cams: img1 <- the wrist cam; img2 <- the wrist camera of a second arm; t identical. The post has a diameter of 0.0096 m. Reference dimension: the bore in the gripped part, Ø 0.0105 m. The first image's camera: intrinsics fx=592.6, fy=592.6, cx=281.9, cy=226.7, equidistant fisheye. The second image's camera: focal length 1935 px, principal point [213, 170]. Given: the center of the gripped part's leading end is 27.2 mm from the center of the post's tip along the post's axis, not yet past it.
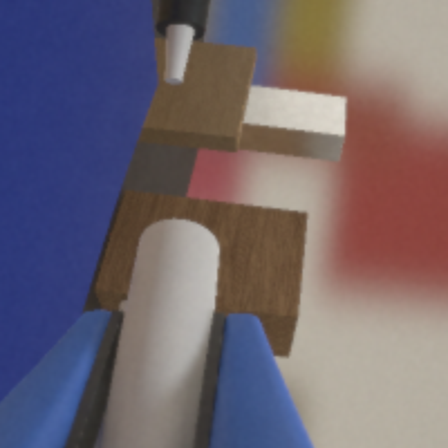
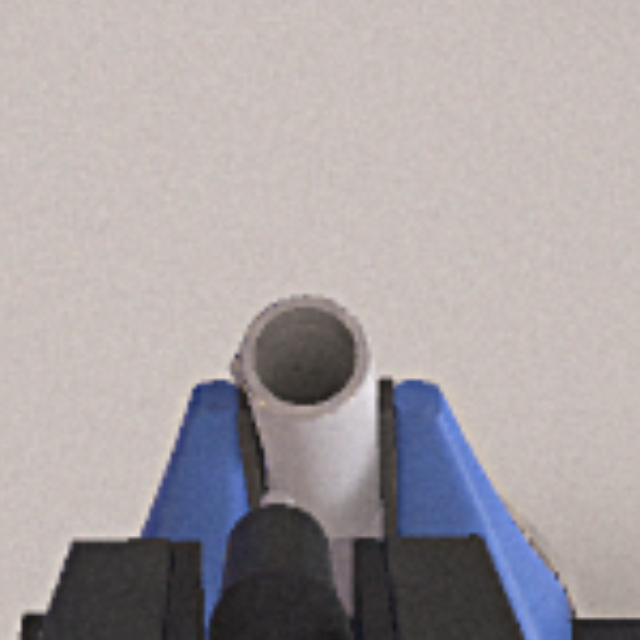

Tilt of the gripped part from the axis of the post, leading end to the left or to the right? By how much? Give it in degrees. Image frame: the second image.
Left, 4 degrees

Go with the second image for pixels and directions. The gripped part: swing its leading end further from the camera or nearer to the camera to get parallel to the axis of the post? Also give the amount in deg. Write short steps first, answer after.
Leading end at [305, 355]
30 mm back along its center line: [322, 444]
If it were straight, that would be at [299, 272]
The difference has a component of 154.3 px further from the camera
At about 8.26 px/mm, that's 154.3 / 8.26 = 18.7 mm
Its back end leans asin(18.7 / 30) = 39° that way, so its leading end points nearer to the camera
Answer: Further, 39 degrees

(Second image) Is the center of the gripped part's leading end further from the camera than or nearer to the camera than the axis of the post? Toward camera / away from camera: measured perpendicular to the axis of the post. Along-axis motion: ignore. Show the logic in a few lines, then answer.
The second image: leading end at [305, 355], post at [276, 506]
The first image: leading end at [179, 246], post at [173, 81]
Let g be the gap along the axis, d the offset away from the second image's camera, and s the offset to the right in the second image
s ≈ 3.2 mm
In the second image it looks 14.9 mm out along the axis: 0.39 g - 0.92 d + 0.02 s = 14.9
In the first image it looks 26.8 mm out along the axis: 0.94 g - 0.34 d - 0.07 s = 26.8
Solving: g = 27.1 mm, d = -4.7 mm
Answer: Nearer

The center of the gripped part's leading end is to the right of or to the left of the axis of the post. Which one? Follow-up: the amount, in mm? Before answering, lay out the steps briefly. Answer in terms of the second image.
Leading end at [305, 355], post at [276, 506]
Gap along the axis ≈ 27.2 mm
Pushed straight on, it lands at [311, 456]
Its miss has a component of 37.0 px to the right
Scale that way ≈ 11.46 px/mm
Offset = 37.0 / 11.46 = 3.2 mm
Answer: Right, 3.2 mm
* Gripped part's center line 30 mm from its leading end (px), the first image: [157, 408]
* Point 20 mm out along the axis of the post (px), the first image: [159, 198]
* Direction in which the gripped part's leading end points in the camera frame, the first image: [-0.01, -0.70, 0.72]
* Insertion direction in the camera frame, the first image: [0.07, -0.99, 0.13]
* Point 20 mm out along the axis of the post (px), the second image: [275, 424]
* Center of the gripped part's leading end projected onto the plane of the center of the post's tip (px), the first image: [195, 91]

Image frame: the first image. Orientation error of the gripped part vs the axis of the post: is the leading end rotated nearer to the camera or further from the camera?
Further

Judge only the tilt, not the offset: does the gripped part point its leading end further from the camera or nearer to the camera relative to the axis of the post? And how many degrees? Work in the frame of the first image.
Further, 39 degrees
